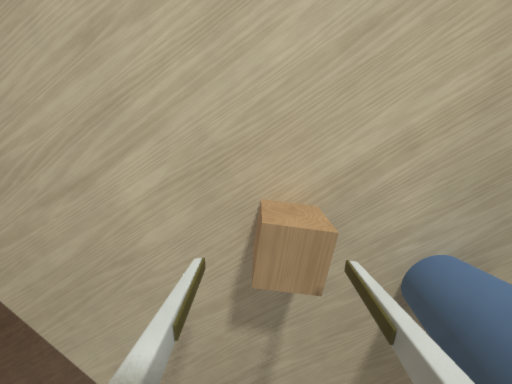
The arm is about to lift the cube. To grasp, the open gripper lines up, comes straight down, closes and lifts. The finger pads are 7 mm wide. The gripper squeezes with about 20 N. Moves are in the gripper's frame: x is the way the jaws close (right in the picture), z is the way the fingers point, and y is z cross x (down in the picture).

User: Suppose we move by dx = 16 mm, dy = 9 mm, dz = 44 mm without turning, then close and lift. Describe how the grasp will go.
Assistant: It's held firmly, and lifts cleanly.
